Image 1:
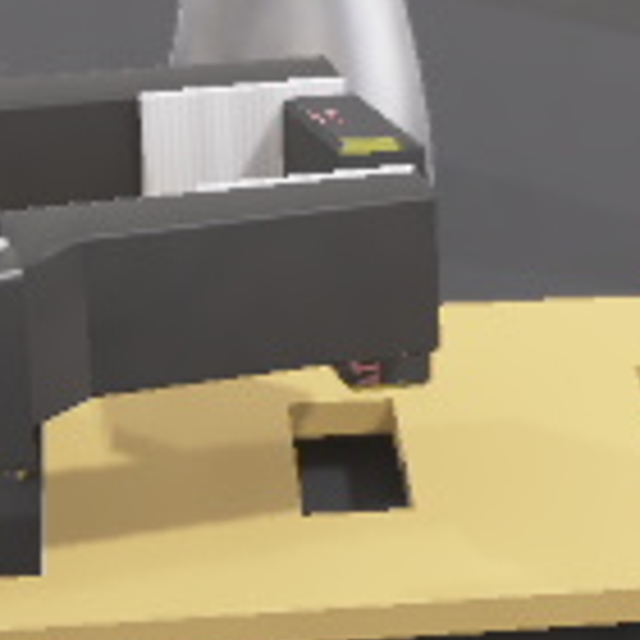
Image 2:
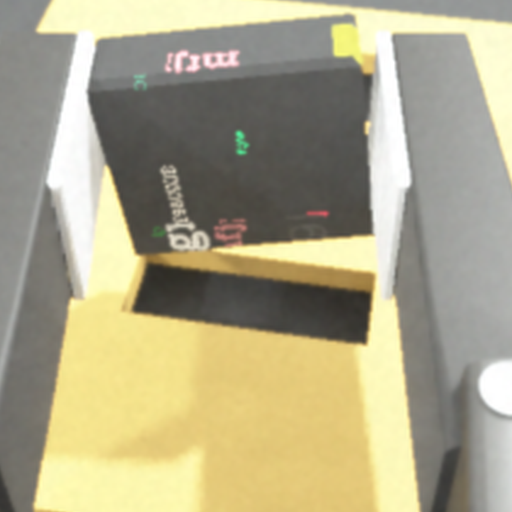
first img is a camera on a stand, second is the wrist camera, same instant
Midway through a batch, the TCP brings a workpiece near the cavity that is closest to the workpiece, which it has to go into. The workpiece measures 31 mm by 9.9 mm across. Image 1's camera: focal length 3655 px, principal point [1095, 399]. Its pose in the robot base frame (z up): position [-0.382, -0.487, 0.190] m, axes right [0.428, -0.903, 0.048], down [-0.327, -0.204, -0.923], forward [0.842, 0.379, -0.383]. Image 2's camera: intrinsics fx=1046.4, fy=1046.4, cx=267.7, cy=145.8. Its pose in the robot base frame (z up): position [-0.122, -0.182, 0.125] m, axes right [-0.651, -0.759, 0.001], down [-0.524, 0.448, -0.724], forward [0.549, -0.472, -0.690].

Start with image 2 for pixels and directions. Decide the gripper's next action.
Swing the workpiece's top 7° right, pivoting on its leading end. Turn it 10° clockwise, as seen from its top. Move the workpiece 1.4 mm to the near side. Then guide it straight in.
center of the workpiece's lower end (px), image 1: [359, 358]
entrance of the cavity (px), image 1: [349, 454]
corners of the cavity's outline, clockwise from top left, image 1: [287, 403], [392, 398], [415, 509], [302, 515]
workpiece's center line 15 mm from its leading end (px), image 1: [354, 236]
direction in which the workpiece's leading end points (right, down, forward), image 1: [-0.02, 0.96, 0.27]
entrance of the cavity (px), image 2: [250, 291]
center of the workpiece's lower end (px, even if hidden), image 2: [255, 223]
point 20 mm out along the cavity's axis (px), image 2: [249, 191]
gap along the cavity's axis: 12.6 mm
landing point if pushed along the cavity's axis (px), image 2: [255, 283]
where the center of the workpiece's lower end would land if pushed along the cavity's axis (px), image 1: [362, 455]
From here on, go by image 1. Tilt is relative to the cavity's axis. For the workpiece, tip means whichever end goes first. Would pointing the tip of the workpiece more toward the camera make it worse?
Yes
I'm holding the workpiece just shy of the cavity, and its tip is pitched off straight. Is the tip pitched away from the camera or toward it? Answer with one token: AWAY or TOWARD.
TOWARD
